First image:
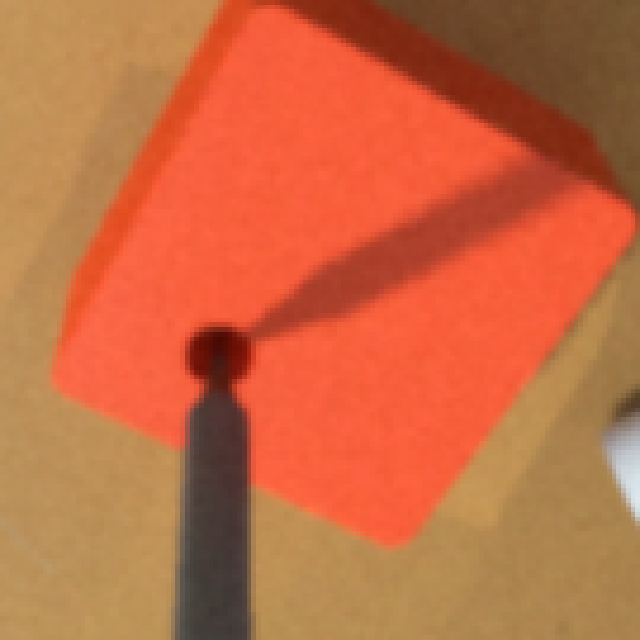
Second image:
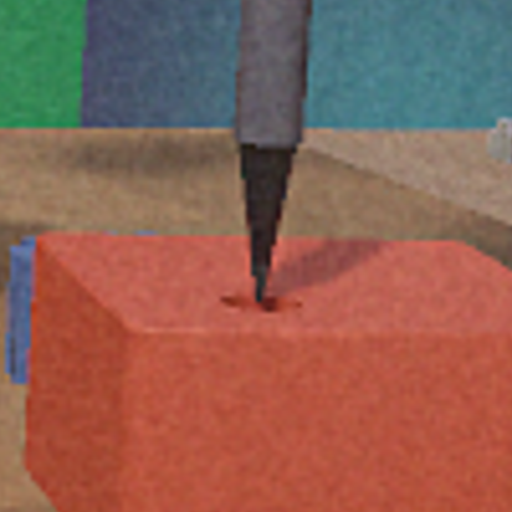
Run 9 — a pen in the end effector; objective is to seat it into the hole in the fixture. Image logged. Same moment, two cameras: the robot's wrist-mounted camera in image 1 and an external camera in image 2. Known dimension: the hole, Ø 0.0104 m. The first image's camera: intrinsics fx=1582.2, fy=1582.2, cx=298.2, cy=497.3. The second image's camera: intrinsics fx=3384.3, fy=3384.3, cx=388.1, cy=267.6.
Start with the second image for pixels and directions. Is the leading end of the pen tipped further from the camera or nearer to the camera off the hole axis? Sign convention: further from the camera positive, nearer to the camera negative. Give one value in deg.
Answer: 0
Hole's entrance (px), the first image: (219, 356)
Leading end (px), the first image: (219, 353)
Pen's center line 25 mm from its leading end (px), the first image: (217, 440)
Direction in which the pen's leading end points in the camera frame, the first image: [-0.03, -0.53, 0.85]
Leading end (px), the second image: (258, 301)
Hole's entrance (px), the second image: (261, 303)
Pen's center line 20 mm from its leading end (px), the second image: (268, 141)
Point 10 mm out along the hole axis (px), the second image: (266, 223)
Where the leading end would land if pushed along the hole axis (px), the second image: (258, 302)
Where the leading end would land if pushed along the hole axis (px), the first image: (219, 353)
